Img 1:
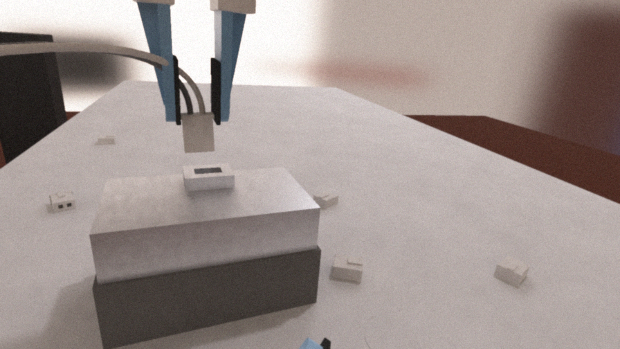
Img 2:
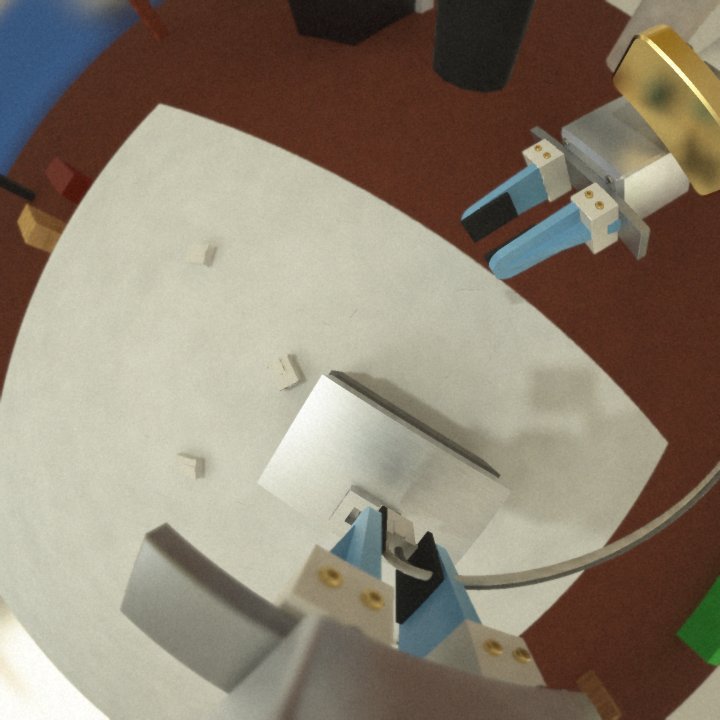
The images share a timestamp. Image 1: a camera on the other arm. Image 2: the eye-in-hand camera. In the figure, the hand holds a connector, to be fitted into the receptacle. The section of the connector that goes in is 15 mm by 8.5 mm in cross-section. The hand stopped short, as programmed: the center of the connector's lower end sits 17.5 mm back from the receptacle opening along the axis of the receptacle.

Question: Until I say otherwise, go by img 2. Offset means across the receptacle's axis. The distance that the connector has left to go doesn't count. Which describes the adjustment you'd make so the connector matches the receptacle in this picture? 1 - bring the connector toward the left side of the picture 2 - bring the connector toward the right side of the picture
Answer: 1

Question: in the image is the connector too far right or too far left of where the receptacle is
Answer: too far right

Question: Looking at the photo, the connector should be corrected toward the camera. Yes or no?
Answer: No

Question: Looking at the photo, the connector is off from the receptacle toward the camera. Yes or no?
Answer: Yes

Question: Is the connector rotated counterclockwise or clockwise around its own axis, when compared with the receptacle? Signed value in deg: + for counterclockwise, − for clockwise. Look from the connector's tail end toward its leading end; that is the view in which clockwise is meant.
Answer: -1

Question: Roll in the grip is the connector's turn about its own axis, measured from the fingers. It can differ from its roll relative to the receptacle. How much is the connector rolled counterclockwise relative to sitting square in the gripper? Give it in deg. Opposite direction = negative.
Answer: -1

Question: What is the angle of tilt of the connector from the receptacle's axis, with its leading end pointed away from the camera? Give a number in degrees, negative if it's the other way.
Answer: -3

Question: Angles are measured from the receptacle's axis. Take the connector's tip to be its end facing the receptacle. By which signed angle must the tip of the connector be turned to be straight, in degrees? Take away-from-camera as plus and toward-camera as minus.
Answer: +3°

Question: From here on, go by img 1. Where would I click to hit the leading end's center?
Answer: (199, 150)

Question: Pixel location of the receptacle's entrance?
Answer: (208, 170)

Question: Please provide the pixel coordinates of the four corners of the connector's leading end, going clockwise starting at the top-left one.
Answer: (184, 149), (212, 147), (214, 151), (185, 153)

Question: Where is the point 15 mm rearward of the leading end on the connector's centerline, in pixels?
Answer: (197, 122)

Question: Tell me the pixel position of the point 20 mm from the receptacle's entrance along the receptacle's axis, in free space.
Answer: (206, 138)

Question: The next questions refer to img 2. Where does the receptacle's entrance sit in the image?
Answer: (363, 522)

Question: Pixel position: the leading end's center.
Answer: (391, 520)

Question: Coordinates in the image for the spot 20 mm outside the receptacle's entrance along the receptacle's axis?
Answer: (359, 542)

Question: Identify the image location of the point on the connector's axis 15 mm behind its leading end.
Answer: (391, 539)

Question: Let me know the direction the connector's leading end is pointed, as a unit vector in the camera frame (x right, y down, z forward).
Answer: [0.09, 0.01, 1.00]

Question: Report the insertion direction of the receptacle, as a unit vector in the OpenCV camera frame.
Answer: [0.09, 0.06, 0.99]

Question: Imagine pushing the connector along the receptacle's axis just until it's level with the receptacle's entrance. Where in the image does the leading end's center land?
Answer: (391, 504)

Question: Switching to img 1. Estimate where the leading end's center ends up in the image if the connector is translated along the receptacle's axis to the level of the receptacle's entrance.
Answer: (200, 180)

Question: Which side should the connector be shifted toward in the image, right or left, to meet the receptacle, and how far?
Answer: Right, 4.2 mm
